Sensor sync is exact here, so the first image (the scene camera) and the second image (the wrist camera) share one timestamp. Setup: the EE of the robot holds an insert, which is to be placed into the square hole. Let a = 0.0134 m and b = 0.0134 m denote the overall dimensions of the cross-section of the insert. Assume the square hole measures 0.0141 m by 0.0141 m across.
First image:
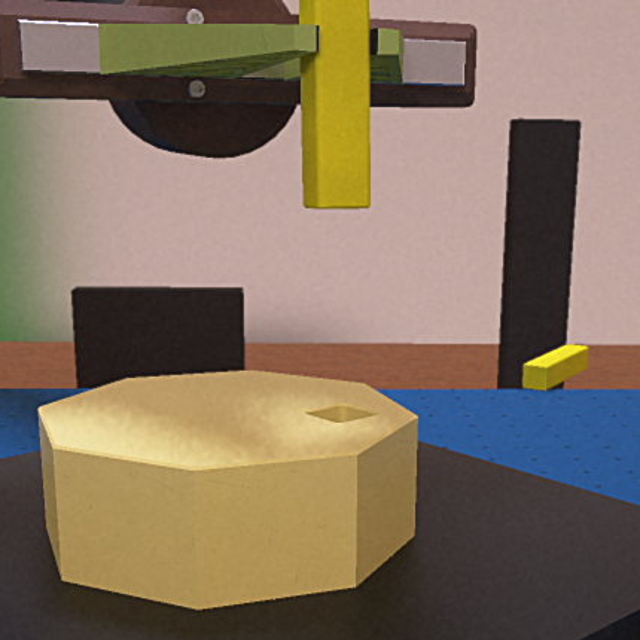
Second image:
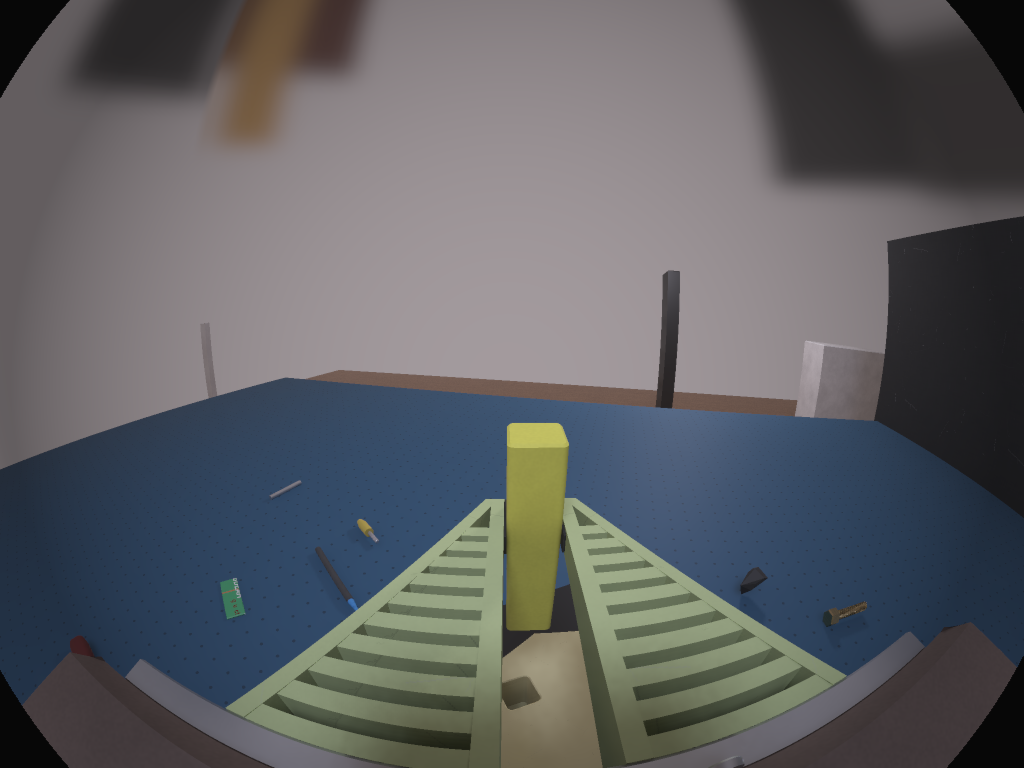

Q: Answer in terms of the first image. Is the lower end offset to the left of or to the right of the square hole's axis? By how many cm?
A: Left, 0.15 cm
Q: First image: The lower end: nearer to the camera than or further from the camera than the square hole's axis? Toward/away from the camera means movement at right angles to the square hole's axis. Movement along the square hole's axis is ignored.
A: Nearer
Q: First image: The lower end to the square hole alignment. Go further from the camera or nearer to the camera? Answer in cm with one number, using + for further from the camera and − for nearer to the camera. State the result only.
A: 0.15
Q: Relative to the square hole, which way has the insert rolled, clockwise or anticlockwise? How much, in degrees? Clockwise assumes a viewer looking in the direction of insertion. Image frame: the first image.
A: Clockwise, 22.6 deg
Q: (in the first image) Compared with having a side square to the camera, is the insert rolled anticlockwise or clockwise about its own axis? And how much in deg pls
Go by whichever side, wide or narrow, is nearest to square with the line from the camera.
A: Anticlockwise, 19.3 deg
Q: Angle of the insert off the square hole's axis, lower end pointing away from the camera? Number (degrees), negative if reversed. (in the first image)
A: -2.4
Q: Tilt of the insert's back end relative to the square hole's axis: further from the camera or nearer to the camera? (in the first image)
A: Further
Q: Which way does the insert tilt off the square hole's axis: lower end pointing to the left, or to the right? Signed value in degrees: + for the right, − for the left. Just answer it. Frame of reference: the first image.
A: 1.1
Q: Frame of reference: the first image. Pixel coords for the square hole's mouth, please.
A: (341, 412)
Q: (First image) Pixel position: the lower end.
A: (336, 208)
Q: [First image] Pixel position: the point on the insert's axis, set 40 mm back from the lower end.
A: (334, 30)
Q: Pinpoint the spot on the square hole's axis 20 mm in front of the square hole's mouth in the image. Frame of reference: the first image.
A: (341, 334)
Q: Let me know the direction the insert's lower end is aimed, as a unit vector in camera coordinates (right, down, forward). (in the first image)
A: [0.00, 0.97, 0.24]
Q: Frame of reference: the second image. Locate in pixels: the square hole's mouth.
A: (518, 692)
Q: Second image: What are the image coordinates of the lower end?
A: (527, 615)
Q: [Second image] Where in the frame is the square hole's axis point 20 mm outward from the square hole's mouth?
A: (519, 668)
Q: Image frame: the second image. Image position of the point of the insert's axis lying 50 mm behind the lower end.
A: (534, 484)
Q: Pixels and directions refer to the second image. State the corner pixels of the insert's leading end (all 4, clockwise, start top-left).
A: (508, 601), (545, 601), (548, 629), (508, 630)
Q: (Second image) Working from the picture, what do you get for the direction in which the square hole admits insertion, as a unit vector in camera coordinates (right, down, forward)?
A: [0.00, 0.98, 0.21]
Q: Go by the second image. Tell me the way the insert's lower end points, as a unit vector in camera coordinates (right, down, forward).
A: [0.00, 0.97, 0.26]
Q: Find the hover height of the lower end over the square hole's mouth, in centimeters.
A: 5.10 cm
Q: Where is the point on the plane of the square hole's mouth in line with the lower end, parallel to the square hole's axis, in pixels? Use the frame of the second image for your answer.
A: (523, 690)
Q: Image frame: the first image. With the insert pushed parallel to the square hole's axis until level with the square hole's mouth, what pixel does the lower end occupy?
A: (335, 414)
